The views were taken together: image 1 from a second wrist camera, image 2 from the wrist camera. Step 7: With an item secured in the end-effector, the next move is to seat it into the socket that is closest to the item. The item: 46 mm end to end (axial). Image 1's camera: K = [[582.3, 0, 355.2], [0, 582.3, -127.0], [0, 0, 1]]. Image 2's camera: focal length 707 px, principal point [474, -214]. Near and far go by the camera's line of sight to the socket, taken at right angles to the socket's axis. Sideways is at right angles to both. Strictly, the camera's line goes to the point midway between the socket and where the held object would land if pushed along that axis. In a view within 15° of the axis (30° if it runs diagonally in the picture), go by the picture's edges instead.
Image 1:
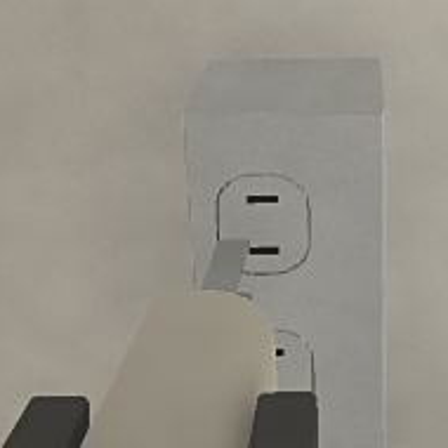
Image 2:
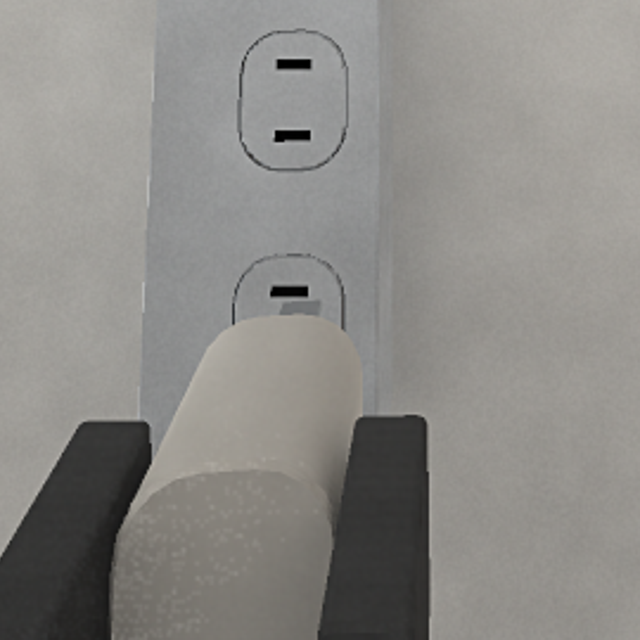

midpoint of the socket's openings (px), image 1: [263, 225]
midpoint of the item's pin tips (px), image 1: [236, 267]
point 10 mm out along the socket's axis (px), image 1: [255, 263]
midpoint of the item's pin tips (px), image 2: [301, 346]
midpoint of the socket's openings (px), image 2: [288, 329]
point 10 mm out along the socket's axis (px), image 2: [273, 367]
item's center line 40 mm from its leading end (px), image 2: [239, 571]
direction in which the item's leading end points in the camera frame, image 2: [-0.07, 0.15, 0.99]
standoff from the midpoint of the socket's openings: 8.5 mm
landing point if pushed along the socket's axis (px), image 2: [313, 315]
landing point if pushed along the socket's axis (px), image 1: [243, 234]
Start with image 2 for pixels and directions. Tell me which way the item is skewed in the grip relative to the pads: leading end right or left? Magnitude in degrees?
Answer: left, 4°
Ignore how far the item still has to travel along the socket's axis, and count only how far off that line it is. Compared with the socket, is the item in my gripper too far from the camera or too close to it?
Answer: It's too close to the camera.
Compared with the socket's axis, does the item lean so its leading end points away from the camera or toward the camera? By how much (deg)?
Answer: away, 2°
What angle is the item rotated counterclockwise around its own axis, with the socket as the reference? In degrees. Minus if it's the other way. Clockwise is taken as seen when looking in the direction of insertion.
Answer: 0
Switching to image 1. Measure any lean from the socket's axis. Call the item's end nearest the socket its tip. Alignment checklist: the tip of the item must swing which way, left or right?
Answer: left
